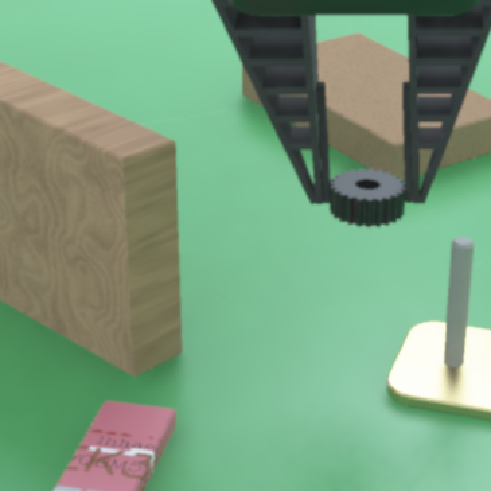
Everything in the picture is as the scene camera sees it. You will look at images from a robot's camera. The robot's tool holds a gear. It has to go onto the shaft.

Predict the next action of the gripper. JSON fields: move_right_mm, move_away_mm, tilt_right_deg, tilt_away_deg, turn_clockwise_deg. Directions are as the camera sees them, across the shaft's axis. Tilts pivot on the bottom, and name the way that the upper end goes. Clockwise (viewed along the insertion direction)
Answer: {"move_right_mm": 26.1, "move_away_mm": -10.1, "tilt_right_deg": 0, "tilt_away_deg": -1, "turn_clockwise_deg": 0}
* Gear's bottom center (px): x=366, y=210
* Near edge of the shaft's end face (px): x=462, y=244
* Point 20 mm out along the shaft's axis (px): x=468, y=172
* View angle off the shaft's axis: 62°
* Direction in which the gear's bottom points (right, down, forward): [-0.08, 0.85, 0.53]
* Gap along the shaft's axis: 2 mm
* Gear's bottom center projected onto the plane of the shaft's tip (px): x=366, y=217
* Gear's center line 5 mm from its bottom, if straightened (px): x=367, y=194
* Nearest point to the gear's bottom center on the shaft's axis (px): x=463, y=234
